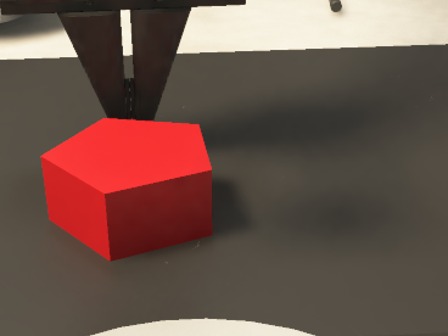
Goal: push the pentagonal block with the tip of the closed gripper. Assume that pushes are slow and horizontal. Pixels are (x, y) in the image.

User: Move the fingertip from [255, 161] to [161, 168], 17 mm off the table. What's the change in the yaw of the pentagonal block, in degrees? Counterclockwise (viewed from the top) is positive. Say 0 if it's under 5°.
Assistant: 14
